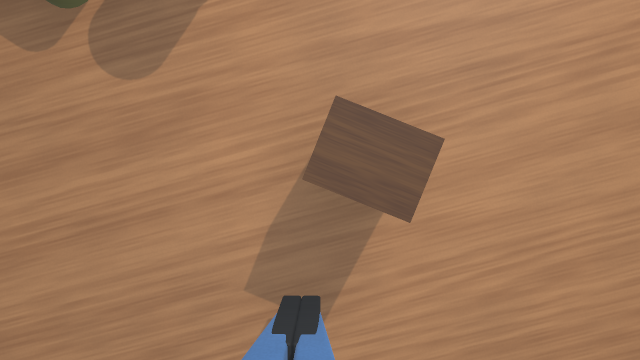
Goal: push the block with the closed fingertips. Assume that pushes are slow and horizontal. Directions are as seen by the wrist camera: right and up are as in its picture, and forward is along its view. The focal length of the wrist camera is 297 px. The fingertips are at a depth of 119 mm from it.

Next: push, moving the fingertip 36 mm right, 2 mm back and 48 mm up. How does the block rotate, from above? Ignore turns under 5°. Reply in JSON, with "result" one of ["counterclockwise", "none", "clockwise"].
{"result": "counterclockwise"}
